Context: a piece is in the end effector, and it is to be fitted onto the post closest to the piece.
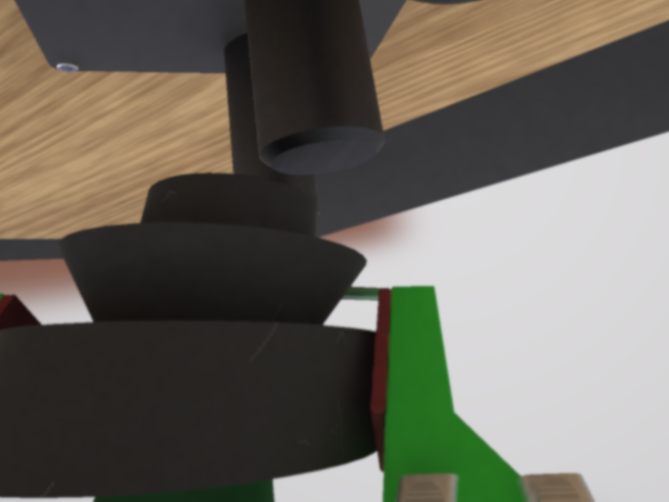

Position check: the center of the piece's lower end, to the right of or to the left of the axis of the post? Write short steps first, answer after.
Leading end at x=238, y=201, post at x=325, y=158
Gap along the axis ≈ 5.9 mm
Pushed straight on, it lands at x=235, y=172
Its miss has a component of 90.6 px to the left
Scale that way ≈ 5.14 px/mm
Offset = 90.6 / 5.14 = 17.6 mm
Answer: Left
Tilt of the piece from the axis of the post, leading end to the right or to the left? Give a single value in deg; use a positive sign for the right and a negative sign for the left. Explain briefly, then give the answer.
Leading end at x=238, y=201
30 mm back along its center line: x=208, y=371
If it were straight, that would be at x=250, y=366
The difference has a component of 40.6 px to the left
At about 6.4 px/mm, that's 40.6 / 6.4 = 6.3 mm
Its back end leans asin(6.3 / 30) = 12° that way, so its leading end points to the right
Answer: 12
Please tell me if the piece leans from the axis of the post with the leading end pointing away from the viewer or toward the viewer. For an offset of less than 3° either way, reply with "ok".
Away
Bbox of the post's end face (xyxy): [270, 140, 377, 174]
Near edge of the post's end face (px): x=328, y=141
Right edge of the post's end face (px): x=376, y=152
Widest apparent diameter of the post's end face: 107 px
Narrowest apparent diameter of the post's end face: 31 px
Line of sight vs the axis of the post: 73°
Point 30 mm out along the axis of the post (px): x=346, y=309
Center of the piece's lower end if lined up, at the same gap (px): x=329, y=186
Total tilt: 13°
